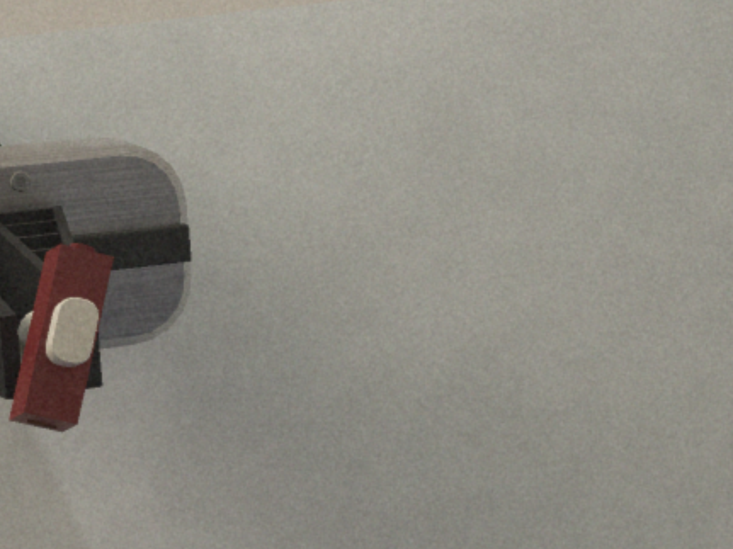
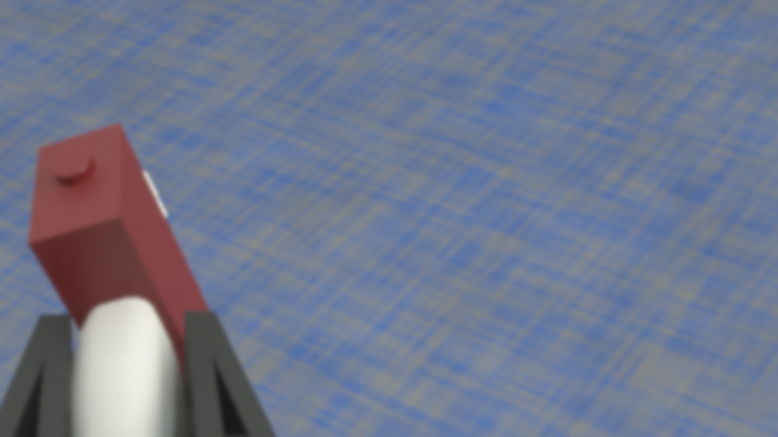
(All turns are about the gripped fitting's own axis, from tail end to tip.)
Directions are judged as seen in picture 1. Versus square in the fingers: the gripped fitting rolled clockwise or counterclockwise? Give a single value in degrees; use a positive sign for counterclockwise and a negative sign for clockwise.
-20

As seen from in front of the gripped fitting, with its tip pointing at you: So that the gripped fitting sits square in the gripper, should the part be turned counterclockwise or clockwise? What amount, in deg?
counterclockwise, 20 degrees

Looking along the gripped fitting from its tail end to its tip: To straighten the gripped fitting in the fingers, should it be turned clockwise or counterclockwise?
clockwise
